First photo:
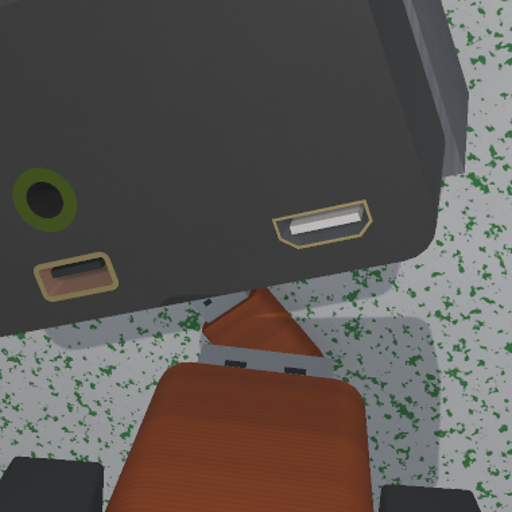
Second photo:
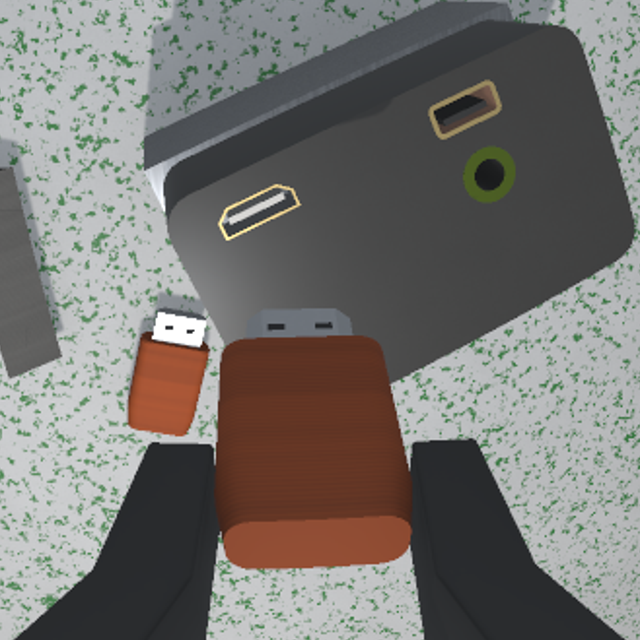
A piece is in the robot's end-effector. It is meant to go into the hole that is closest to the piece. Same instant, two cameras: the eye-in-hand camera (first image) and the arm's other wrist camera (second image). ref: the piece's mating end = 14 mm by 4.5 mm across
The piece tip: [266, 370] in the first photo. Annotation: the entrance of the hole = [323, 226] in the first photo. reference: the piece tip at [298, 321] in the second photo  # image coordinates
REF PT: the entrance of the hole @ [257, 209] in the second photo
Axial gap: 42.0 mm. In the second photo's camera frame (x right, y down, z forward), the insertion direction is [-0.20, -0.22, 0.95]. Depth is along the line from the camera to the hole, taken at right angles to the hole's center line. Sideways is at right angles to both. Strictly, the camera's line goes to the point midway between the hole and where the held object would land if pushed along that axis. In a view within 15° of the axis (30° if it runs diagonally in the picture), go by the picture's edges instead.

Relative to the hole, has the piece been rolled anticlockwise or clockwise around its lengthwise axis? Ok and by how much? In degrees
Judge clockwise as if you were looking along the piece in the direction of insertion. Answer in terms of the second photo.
22 degrees clockwise
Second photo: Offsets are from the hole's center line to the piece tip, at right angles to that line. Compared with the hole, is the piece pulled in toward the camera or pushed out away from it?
Pushed out
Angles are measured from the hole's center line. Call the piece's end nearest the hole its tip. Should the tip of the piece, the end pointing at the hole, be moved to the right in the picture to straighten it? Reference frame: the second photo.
No
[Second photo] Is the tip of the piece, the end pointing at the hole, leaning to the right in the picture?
Yes
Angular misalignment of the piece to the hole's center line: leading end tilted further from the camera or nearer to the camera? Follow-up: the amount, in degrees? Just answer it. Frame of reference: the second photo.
8 degrees nearer
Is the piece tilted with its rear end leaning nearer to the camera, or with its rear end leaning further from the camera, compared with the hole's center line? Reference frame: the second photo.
further
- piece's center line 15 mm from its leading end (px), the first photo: [254, 443]
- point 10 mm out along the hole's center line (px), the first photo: [311, 258]
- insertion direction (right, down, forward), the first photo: [0.22, -0.26, 0.94]
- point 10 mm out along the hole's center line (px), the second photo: [265, 224]
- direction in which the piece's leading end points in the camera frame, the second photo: [-0.06, -0.42, 0.90]
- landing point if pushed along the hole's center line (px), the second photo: [255, 233]
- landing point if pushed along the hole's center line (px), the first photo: [329, 199]
